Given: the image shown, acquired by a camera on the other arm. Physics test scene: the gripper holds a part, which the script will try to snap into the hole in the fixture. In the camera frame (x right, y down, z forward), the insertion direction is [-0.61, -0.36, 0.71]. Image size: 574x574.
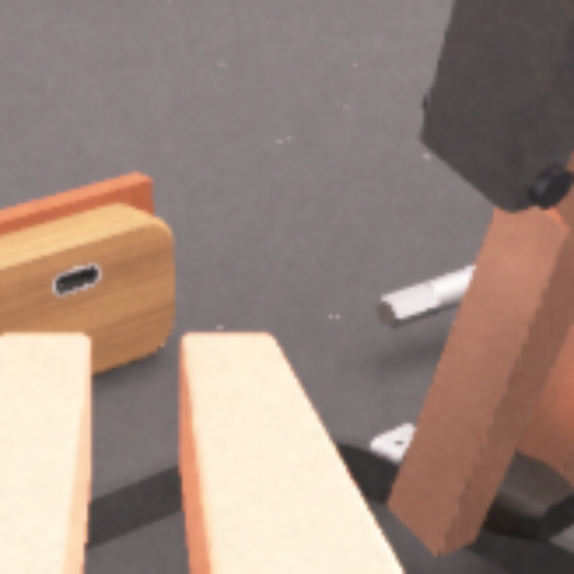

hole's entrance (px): (76, 279)
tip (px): (389, 438)
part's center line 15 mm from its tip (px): (474, 477)
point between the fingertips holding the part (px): (484, 498)
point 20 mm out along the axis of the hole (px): (148, 316)
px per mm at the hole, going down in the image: 5.9
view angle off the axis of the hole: 41°
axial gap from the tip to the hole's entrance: 75.4 mm
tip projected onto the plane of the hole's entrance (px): (73, 278)

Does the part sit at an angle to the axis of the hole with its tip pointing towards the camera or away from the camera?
towards

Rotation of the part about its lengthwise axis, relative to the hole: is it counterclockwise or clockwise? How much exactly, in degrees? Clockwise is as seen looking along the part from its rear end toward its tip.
0°
